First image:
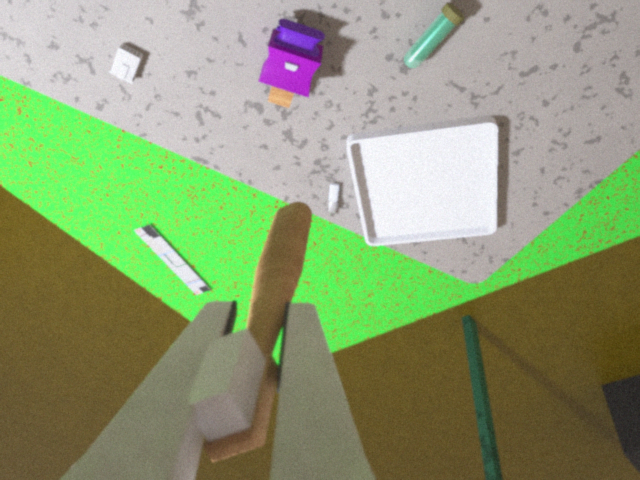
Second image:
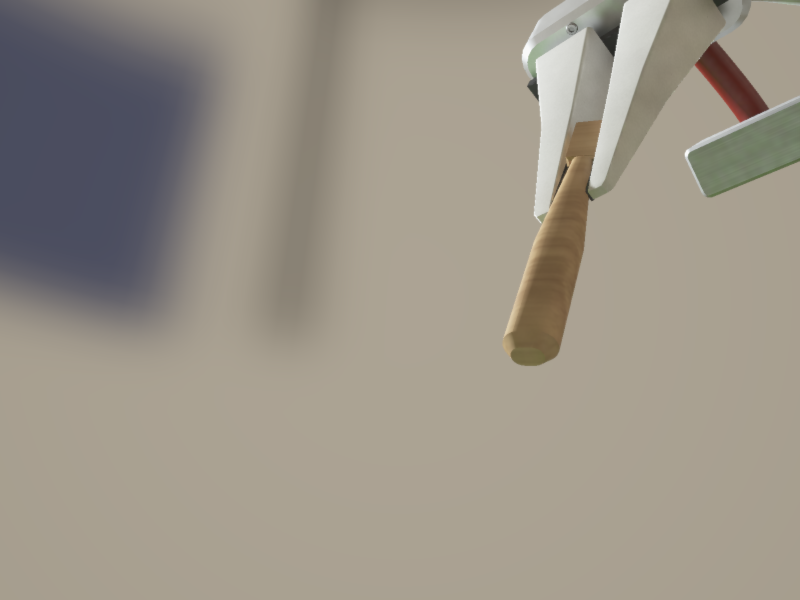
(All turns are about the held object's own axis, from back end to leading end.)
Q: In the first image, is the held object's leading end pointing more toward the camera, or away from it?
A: Away
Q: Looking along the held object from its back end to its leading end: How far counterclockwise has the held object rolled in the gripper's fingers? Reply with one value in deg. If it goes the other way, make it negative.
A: 26
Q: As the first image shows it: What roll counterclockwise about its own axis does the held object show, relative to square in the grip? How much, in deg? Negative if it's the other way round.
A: 26
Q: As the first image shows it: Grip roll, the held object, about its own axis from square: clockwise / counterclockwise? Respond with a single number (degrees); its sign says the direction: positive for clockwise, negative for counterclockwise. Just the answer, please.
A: -26
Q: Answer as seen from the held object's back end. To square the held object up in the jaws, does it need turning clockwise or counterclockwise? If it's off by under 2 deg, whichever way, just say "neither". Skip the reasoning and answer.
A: Clockwise
